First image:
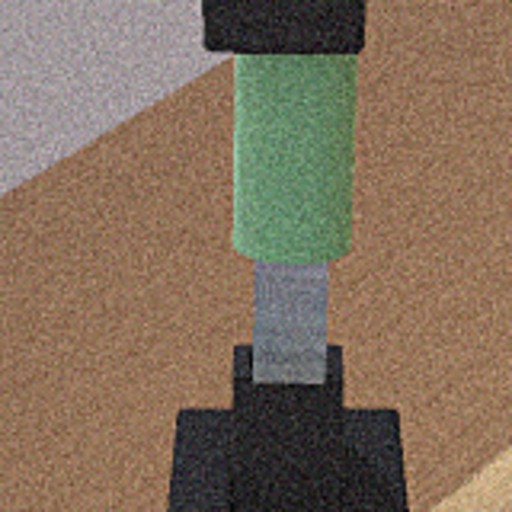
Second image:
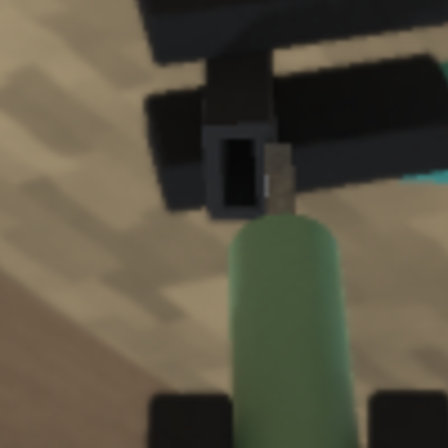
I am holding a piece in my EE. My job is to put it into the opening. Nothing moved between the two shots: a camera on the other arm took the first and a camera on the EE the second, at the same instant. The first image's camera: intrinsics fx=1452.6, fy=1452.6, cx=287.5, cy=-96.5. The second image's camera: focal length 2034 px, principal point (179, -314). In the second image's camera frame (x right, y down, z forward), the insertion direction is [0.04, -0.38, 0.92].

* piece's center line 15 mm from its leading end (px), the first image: (292, 215)
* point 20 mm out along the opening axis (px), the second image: (236, 334)
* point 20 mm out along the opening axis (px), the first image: (287, 146)
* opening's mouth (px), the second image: (239, 173)
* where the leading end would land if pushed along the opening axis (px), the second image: (277, 171)
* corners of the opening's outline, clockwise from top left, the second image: (220, 140), (253, 139), (257, 206), (225, 207)
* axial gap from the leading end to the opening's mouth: 0 mm
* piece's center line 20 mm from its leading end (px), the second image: (288, 329)
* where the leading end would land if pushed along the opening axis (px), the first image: (288, 378)
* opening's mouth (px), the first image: (287, 360)
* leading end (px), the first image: (288, 376)
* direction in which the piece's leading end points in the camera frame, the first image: [-0.02, 0.98, 0.21]
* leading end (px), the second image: (277, 173)
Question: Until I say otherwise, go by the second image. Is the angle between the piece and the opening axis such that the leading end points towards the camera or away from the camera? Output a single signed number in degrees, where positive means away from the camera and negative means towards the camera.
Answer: 1
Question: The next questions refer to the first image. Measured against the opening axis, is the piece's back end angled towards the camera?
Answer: yes
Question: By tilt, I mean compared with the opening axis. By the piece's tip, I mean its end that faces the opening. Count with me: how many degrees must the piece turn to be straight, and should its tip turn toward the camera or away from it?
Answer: 2 degrees, toward the camera.
